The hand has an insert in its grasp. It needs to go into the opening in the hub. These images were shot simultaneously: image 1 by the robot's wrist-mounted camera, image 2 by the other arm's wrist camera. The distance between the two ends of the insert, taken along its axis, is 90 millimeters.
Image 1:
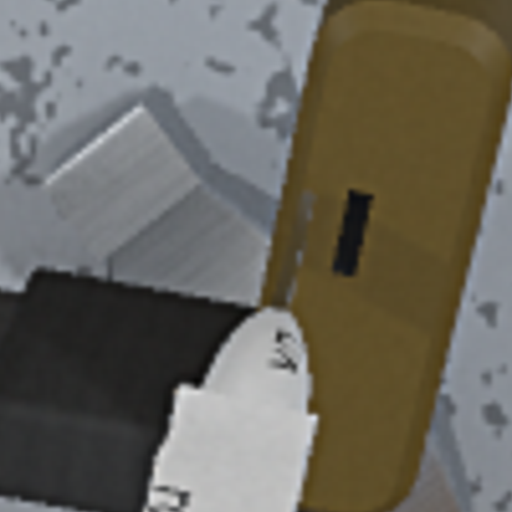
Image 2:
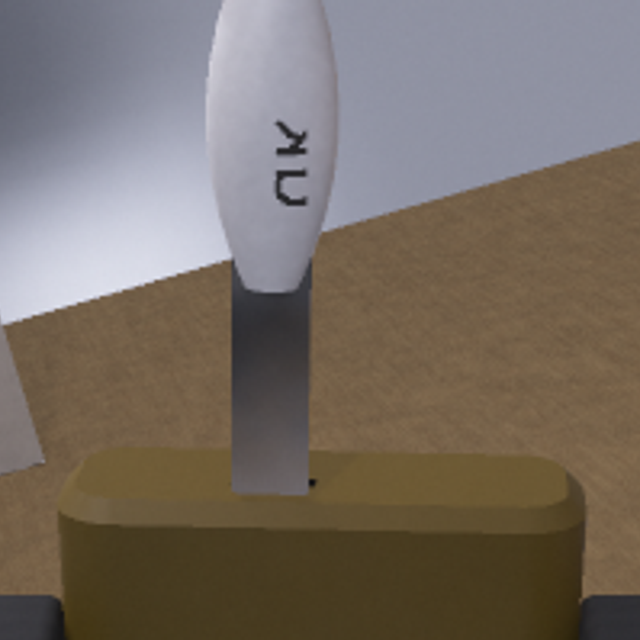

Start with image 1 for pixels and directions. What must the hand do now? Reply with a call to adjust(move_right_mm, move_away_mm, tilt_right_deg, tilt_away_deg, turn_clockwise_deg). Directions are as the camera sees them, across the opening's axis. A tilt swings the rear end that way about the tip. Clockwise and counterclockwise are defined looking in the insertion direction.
adjust(3.1, -0.1, 0, -1, 0)
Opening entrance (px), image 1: (352, 233)
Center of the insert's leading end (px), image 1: (302, 227)
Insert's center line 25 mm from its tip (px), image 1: (246, 432)
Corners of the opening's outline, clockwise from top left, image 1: (349, 189), (373, 194), (354, 277), (330, 272)
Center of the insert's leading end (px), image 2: (270, 491)
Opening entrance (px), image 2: (273, 482)
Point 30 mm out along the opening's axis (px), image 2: (269, 3)
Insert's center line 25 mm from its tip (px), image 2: (272, 92)
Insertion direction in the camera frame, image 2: [0.00, 0.88, 0.48]
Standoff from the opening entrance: 0.5 mm
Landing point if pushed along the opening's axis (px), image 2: (270, 499)
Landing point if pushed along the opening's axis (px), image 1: (303, 223)
